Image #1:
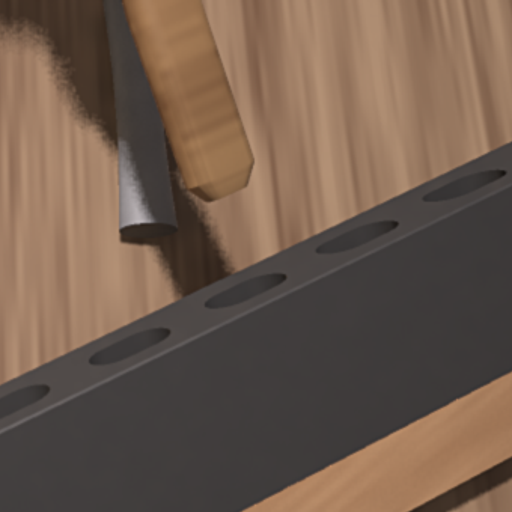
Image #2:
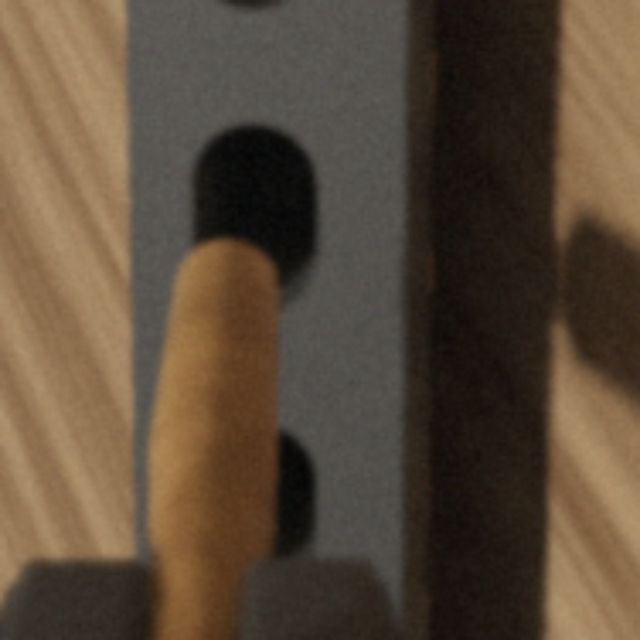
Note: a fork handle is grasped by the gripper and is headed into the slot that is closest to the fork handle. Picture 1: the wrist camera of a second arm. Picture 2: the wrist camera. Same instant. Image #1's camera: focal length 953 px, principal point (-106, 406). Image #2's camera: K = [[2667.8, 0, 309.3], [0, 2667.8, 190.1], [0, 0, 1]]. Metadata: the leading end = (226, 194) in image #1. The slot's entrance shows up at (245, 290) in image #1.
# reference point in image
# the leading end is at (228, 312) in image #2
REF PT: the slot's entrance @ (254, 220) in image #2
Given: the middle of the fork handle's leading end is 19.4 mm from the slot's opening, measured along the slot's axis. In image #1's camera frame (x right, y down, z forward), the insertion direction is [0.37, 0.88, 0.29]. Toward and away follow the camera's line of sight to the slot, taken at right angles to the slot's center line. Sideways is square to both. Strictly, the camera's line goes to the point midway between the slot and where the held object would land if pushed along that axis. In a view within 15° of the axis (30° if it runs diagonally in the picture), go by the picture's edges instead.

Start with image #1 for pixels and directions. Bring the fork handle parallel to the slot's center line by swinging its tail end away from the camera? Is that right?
No
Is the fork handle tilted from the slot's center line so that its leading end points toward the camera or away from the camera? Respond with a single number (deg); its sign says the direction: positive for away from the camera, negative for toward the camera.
-4.9
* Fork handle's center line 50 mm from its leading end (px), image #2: (204, 569)
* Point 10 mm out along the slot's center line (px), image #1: (231, 243)
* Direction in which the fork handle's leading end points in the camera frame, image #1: [0.39, 0.90, 0.19]
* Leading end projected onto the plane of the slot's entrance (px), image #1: (253, 286)
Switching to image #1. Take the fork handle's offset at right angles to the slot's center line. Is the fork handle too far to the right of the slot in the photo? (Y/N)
Y
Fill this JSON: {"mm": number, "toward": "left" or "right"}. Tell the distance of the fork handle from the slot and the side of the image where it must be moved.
{"mm": 1.6, "toward": "left"}
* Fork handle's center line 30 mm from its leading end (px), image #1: (175, 42)
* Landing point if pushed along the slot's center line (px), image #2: (257, 243)
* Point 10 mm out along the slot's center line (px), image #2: (240, 254)
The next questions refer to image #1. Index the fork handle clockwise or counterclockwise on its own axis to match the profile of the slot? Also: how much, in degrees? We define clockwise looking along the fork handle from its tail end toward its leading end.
0.0°
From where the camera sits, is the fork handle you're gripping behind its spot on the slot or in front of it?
Behind
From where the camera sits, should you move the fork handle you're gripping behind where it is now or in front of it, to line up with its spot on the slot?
In front
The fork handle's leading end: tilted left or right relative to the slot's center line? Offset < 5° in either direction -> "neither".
neither
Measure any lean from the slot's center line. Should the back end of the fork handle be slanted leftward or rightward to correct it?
It should be slanted rightward.
